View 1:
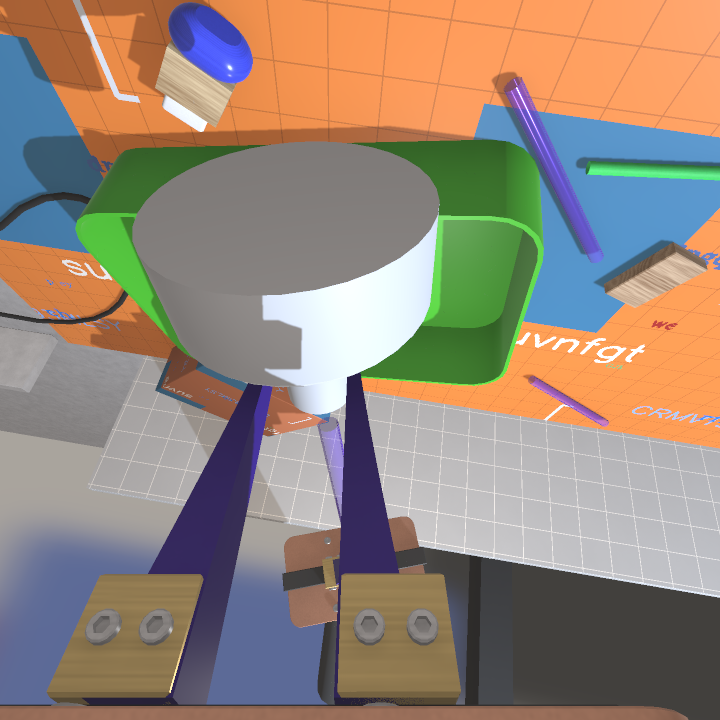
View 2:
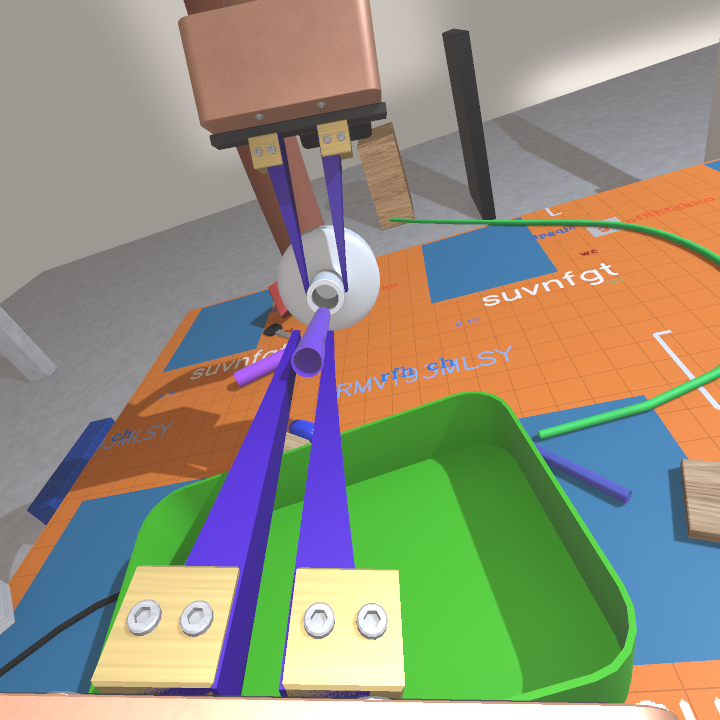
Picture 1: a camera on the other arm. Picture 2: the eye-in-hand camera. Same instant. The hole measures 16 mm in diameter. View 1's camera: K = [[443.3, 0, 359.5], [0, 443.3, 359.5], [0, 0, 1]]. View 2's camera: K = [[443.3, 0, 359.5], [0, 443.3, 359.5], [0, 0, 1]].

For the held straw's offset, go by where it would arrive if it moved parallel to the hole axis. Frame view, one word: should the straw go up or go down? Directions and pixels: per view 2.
up
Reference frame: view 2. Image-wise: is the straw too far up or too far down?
Too far down
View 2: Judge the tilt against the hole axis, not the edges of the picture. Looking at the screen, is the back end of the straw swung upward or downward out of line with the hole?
upward
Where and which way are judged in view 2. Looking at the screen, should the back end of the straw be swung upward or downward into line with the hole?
downward
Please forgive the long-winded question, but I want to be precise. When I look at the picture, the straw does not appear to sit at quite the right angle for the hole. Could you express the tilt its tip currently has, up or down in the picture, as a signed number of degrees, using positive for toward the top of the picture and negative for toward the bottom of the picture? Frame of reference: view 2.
-11°
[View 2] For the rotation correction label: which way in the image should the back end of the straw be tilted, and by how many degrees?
Left, 2°
